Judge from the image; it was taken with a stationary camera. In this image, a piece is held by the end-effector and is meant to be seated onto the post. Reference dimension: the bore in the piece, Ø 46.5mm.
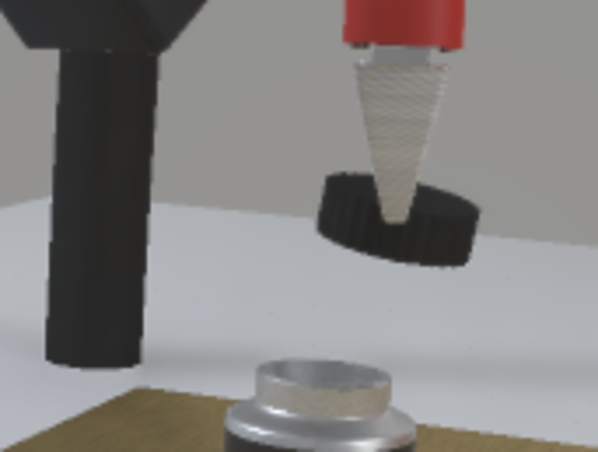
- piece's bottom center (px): [392, 243]
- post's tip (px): [324, 372]
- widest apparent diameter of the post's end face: 131 px
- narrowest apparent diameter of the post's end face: 26 px
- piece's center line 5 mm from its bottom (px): [396, 228]
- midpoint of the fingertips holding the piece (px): [396, 213]
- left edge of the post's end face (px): [259, 367]
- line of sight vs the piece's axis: 78°
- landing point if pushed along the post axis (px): [382, 377]
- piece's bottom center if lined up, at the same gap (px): [334, 238]

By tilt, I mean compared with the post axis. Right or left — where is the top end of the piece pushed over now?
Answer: It is pushed over to the right.

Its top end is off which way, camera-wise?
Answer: Toward the camera.

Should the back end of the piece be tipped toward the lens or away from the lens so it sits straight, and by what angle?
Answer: Away from the lens, 5°

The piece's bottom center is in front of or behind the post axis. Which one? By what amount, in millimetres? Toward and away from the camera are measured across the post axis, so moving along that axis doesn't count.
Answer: Hard to tell from this view: probably between 14.0 mm in front and 10.0 mm behind. A closer look or another angle would help.
